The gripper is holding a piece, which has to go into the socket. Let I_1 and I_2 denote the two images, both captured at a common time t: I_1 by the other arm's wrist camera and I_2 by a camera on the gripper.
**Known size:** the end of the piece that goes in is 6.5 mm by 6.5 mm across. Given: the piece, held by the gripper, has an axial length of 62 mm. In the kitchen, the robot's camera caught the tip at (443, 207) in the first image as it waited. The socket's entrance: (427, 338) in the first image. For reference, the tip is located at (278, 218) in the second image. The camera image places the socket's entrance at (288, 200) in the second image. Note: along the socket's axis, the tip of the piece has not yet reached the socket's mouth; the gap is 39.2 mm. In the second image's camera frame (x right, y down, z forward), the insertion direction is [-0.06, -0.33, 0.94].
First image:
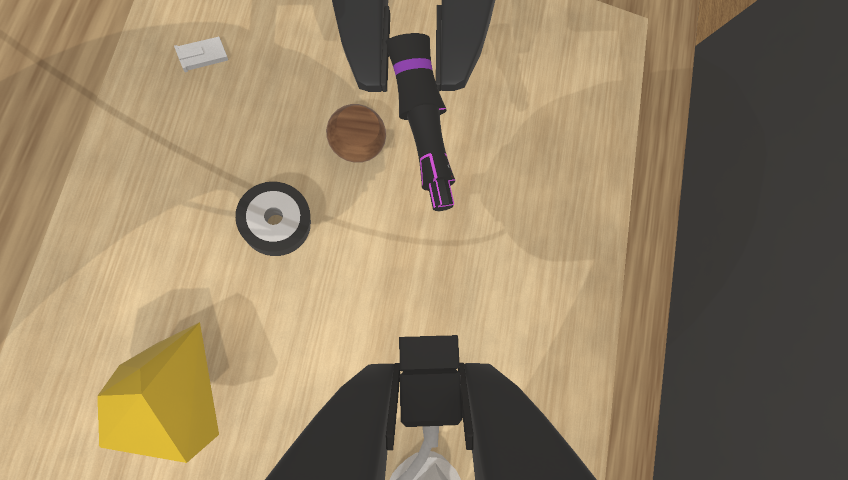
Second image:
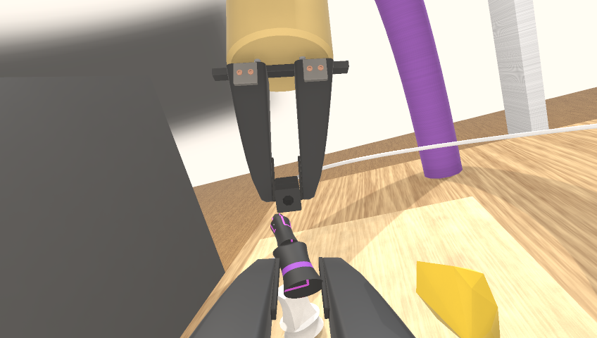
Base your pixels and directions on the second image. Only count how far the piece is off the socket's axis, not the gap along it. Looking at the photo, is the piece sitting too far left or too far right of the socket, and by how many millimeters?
Too far left, 6.7 mm
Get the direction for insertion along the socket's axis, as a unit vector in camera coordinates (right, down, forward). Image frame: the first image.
[0.03, 0.95, -0.30]
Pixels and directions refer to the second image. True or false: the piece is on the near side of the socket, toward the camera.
True
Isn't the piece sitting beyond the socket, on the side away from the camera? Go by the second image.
No
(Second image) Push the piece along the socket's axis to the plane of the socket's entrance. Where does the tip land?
(277, 190)
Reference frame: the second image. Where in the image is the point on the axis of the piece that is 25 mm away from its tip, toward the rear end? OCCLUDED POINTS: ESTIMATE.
(286, 240)
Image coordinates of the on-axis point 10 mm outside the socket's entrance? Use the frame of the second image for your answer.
(288, 207)
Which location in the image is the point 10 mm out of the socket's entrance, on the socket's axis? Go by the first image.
(426, 305)
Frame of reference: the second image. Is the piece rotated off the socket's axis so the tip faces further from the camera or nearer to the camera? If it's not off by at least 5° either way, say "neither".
neither
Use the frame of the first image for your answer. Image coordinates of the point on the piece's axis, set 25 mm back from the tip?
(428, 136)
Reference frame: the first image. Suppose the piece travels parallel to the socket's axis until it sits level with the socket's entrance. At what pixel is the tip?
(450, 335)
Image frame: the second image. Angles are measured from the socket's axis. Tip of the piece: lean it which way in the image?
Right
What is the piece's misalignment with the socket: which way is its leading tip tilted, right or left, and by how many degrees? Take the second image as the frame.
Left, 9 degrees
